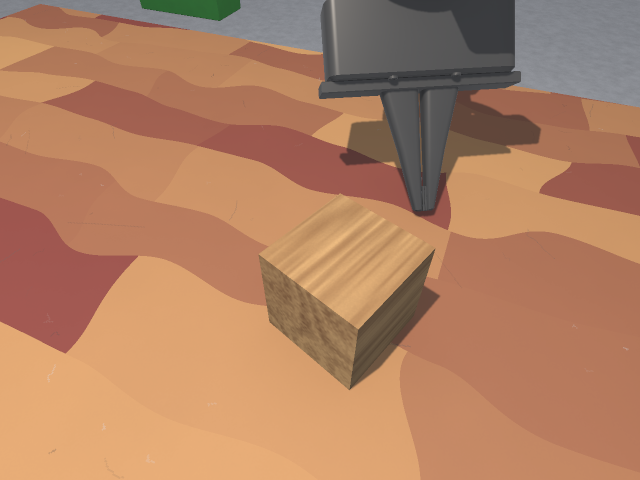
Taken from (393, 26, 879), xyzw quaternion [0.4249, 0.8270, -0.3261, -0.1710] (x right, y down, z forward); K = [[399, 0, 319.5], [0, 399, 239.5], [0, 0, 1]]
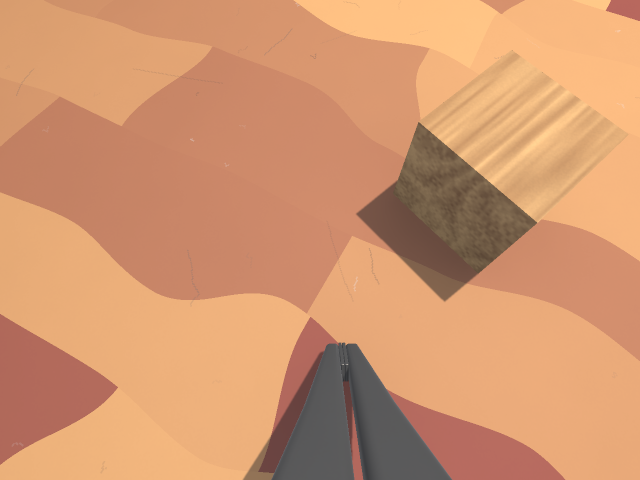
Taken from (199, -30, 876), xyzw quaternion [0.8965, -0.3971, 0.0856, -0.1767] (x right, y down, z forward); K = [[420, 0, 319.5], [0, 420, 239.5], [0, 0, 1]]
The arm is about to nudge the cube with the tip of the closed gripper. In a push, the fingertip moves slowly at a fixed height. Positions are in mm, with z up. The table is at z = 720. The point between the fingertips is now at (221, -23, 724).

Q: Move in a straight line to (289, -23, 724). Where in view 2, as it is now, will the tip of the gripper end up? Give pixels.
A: (452, 220)

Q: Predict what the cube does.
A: It slides along with almost no turn.
